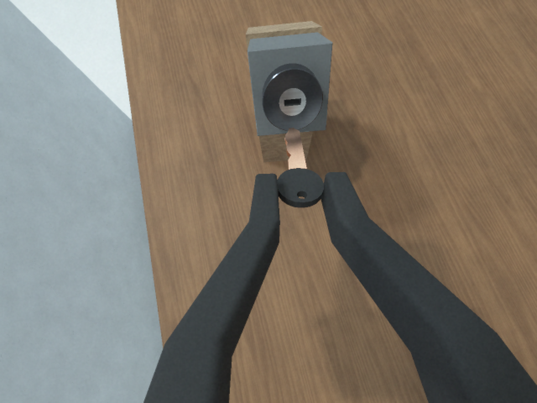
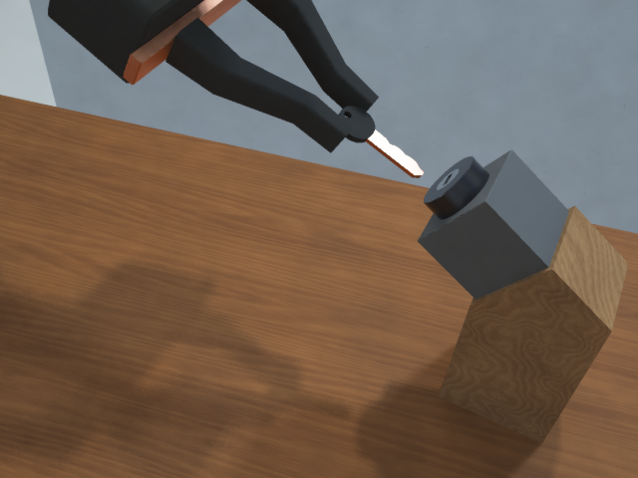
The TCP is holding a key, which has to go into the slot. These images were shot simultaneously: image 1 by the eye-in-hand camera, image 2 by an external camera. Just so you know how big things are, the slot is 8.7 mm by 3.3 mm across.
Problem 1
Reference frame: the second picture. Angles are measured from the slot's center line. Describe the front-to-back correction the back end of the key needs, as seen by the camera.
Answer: Leaning toward the camera
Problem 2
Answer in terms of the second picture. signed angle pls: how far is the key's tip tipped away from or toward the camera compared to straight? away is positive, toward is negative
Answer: -6.5°
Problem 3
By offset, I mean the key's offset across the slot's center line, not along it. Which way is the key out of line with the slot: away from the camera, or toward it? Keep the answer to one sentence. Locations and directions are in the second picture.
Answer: It is out of line away from the camera.
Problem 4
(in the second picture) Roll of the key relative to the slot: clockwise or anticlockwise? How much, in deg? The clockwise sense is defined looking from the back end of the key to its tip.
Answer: 3.9° clockwise
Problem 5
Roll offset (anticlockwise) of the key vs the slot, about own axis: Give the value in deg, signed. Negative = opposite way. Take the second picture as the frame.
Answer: -3.9
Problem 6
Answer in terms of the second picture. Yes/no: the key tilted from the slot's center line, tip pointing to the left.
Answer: No
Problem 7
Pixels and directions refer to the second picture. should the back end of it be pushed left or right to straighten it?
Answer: right
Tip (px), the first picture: [291, 129]
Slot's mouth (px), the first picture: [292, 102]
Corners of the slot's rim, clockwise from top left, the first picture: [284, 99], [301, 98], [300, 104], [284, 106]
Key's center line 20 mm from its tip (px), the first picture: [294, 155]
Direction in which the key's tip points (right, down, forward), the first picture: [-0.03, -0.78, 0.63]
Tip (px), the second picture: [421, 175]
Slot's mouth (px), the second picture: [447, 179]
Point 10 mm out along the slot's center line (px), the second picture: [433, 164]
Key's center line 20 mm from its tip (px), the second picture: [388, 149]
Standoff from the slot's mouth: 8.5 mm
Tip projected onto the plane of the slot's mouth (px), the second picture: [433, 187]
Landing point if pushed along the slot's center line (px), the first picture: [289, 123]
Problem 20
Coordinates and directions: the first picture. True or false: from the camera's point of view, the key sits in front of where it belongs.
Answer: False
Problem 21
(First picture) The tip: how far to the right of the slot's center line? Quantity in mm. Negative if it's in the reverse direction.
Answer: -4.1
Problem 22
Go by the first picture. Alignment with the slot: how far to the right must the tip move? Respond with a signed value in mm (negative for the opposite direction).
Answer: 4.1
